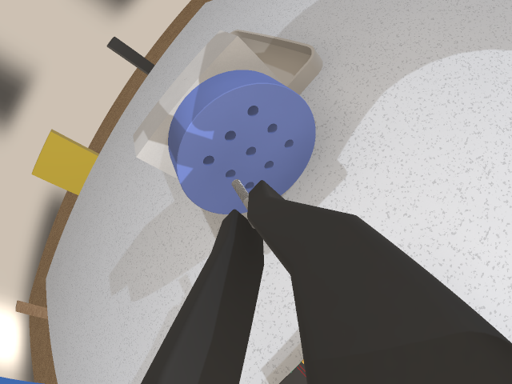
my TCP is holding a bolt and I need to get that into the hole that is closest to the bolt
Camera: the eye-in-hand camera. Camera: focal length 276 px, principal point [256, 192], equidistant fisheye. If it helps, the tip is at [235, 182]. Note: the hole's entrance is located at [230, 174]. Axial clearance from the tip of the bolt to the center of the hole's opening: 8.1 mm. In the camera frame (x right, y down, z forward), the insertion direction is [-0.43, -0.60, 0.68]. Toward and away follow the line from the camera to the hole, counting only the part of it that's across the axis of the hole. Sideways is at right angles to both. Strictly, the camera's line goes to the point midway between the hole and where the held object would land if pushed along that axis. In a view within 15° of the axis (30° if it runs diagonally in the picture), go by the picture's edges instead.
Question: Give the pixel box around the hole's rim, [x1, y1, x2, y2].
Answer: [225, 169, 235, 178]
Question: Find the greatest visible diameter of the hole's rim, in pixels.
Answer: 11
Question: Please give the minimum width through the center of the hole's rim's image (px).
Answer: 8
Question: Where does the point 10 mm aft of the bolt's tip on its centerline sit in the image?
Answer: [243, 195]
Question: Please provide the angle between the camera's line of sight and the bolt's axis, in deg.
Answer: 48
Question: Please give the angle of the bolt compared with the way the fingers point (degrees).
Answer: 39
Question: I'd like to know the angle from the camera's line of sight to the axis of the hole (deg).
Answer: 41
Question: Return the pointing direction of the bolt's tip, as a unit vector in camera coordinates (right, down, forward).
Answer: [-0.45, -0.65, 0.62]
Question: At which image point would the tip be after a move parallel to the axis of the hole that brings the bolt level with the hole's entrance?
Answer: [230, 174]
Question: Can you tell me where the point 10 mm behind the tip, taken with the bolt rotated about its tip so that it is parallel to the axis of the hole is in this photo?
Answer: [243, 194]
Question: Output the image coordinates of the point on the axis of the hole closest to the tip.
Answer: [236, 182]
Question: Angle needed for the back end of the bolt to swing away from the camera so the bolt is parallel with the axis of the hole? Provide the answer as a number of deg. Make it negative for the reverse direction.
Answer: -4
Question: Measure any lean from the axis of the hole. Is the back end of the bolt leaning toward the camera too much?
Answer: No
